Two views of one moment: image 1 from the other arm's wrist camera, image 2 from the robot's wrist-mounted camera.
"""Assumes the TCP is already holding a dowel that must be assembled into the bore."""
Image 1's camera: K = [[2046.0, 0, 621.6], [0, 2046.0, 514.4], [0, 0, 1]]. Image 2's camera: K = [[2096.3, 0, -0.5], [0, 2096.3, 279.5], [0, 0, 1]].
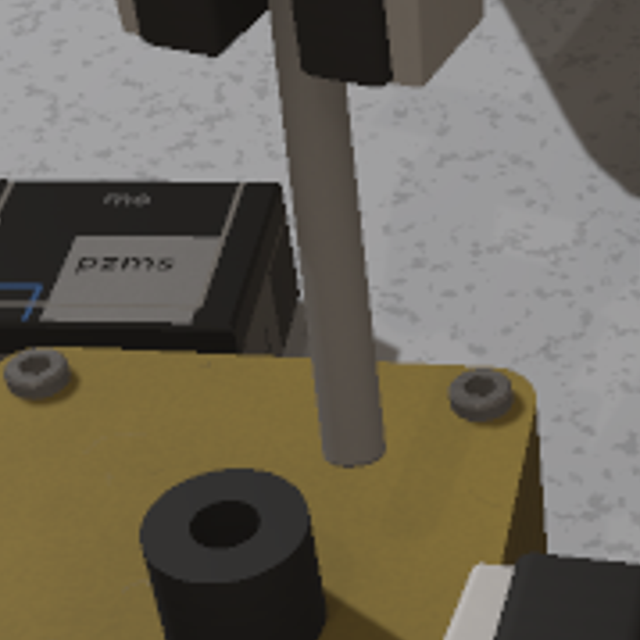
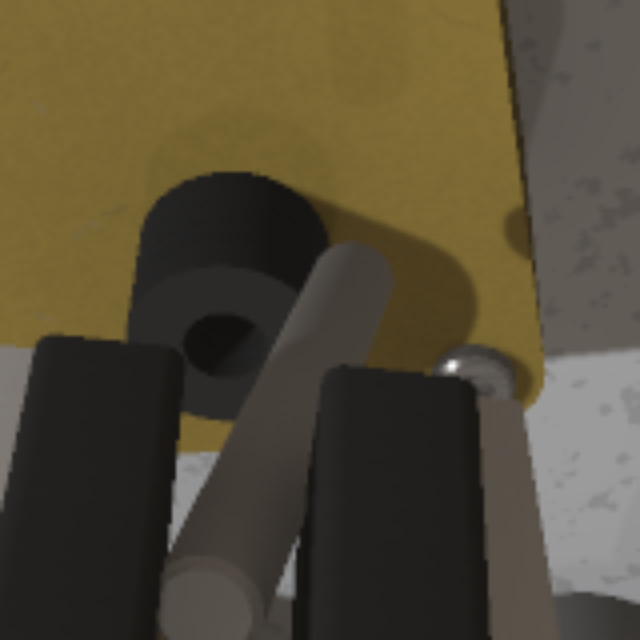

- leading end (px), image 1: x=355, y=458
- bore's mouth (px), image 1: x=224, y=524
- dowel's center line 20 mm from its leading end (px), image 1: x=329, y=233
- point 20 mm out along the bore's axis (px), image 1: x=184, y=339
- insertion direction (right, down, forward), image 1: [0.03, 0.73, 0.68]
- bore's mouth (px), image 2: x=224, y=346
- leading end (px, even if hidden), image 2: x=353, y=278
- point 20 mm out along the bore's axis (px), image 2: x=206, y=541
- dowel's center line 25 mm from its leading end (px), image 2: x=295, y=409
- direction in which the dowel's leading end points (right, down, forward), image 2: [0.29, -0.30, 0.91]
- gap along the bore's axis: 2 mm
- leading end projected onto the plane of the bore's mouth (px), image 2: x=354, y=257
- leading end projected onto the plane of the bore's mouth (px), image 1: x=358, y=478
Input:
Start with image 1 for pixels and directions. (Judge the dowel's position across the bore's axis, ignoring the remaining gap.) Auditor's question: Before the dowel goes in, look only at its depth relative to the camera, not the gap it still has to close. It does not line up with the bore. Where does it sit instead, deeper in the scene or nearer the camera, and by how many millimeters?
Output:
Deeper in the scene, 3 mm
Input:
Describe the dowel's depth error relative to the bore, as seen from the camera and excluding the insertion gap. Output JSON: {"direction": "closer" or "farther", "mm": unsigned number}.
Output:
{"direction": "farther", "mm": 3}
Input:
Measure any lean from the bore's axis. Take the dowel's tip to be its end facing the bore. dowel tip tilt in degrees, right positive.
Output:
-3
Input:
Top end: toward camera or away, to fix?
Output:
toward
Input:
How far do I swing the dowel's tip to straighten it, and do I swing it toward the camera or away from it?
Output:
21°, away from the camera
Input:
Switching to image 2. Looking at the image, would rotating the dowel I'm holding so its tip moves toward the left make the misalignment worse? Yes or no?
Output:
No
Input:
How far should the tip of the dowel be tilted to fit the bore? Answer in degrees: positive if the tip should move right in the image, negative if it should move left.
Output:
-8°
